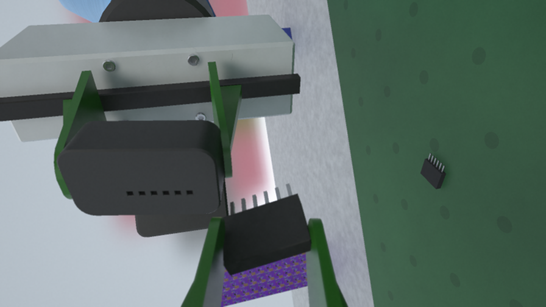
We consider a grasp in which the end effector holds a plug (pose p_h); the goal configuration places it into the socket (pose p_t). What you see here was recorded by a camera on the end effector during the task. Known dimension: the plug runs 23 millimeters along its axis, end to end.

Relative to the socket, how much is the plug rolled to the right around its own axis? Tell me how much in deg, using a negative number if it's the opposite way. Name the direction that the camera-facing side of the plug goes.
-18

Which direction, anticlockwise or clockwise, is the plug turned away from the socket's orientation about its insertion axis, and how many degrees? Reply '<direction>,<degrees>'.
anticlockwise,18

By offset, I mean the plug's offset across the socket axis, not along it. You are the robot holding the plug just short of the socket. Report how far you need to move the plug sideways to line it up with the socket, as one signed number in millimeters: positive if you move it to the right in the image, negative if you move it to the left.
-28.8 mm

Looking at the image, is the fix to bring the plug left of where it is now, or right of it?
The fix is to bring it left.

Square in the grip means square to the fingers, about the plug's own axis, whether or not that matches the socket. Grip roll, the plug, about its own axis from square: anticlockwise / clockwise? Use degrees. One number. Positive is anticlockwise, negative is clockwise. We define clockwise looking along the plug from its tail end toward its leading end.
19
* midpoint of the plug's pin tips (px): (259, 194)
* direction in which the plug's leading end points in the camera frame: [-0.13, -0.58, 0.80]

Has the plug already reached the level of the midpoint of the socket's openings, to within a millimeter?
yes
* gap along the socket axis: 1.0 mm
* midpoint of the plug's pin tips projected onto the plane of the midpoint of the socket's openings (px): (259, 191)
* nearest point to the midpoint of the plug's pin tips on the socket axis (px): (159, 195)
